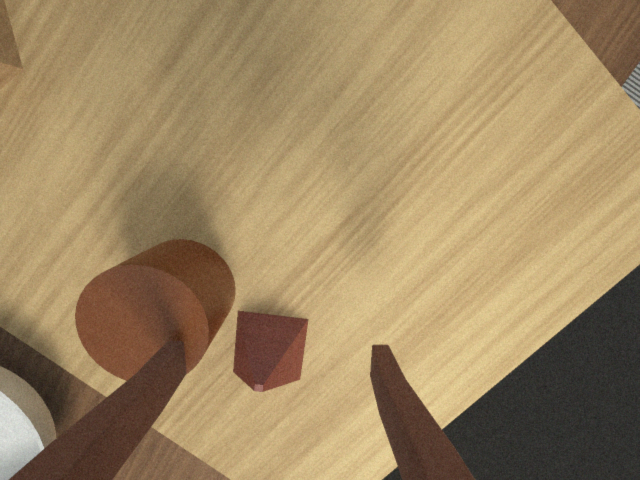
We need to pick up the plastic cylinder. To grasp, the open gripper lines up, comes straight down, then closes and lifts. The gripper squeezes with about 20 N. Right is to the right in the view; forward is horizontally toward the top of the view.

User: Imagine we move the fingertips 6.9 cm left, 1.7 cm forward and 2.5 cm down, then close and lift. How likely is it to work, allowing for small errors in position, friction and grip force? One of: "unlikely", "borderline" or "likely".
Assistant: likely

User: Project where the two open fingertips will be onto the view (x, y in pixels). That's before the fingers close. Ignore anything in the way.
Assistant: (83, 307) and (250, 310)

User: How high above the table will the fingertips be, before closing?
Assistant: 3.2 cm

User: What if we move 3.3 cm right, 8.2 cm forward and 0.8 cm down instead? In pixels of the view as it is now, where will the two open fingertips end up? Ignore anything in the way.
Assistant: (242, 203) and (441, 207)
